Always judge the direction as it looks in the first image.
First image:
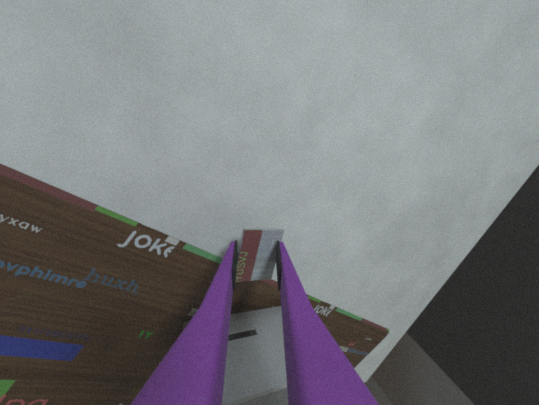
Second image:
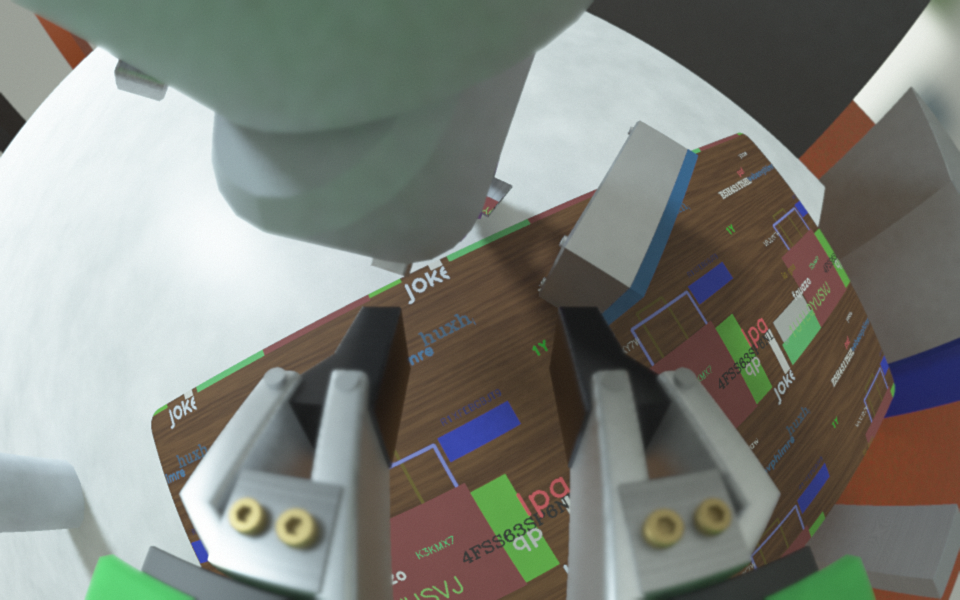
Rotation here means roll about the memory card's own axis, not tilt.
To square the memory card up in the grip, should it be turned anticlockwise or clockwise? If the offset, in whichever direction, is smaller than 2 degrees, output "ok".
clockwise
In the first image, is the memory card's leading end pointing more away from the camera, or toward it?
away
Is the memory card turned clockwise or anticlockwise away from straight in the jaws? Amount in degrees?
24 degrees anticlockwise
